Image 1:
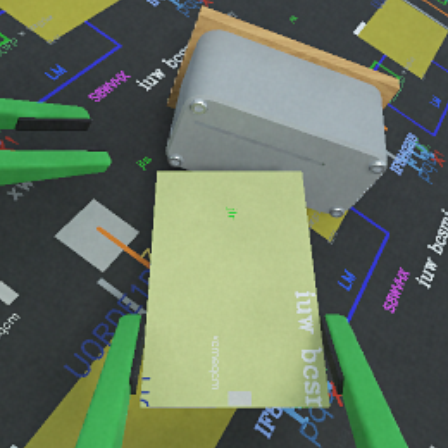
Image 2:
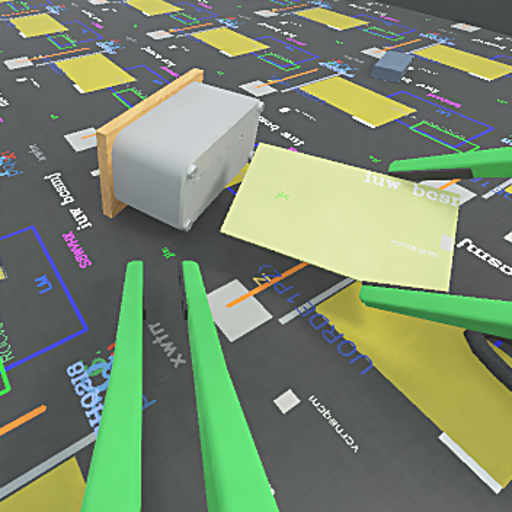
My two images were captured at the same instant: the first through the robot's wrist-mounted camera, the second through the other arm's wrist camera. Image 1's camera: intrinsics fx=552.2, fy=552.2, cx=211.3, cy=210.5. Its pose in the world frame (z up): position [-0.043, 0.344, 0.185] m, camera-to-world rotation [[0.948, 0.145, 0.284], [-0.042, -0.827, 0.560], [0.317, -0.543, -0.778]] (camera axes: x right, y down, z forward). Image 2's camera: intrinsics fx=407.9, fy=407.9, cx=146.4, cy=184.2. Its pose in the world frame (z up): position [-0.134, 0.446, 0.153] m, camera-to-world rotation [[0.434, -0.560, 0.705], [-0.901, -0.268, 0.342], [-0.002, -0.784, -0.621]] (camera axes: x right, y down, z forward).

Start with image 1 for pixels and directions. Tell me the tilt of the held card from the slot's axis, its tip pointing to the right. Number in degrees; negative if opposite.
-7
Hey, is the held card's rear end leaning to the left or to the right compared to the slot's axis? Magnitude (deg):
7° right
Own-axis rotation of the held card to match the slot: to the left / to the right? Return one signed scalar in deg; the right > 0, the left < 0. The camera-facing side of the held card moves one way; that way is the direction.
18
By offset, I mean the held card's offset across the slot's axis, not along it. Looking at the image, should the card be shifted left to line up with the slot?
No
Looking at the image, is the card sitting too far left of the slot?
Yes
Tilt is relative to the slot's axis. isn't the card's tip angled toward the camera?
yes
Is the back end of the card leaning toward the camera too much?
No
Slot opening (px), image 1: [260, 144]
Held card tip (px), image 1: [229, 172]
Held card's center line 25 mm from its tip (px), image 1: [230, 228]
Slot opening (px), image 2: [218, 158]
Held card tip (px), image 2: [240, 184]
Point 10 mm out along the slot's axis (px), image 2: [236, 165]
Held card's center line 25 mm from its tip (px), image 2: [295, 200]
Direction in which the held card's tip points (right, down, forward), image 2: [-0.88, -0.29, 0.37]
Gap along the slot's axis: 18 mm
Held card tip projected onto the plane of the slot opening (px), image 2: [207, 171]
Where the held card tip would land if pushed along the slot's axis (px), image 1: [234, 138]
